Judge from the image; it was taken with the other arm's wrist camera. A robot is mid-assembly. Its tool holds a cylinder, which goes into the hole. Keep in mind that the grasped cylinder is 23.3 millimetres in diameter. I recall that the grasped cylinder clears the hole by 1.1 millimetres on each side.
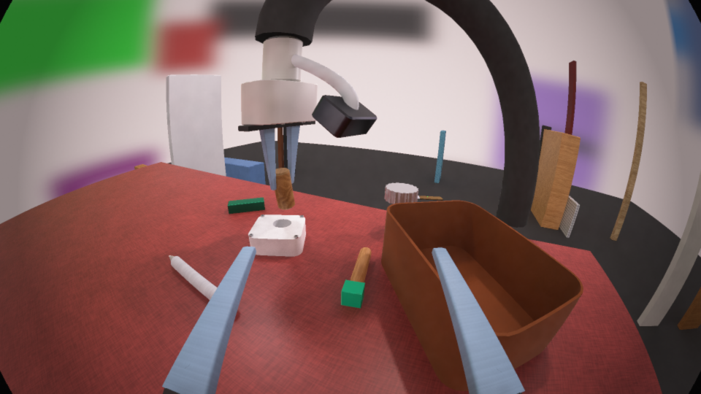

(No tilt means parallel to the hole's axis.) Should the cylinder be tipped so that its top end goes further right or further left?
right
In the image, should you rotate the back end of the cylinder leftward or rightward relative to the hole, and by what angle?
Rightward, 7°
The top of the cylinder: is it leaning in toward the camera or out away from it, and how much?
In toward the camera, 6 degrees
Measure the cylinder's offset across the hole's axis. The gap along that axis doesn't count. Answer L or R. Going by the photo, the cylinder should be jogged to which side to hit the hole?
L
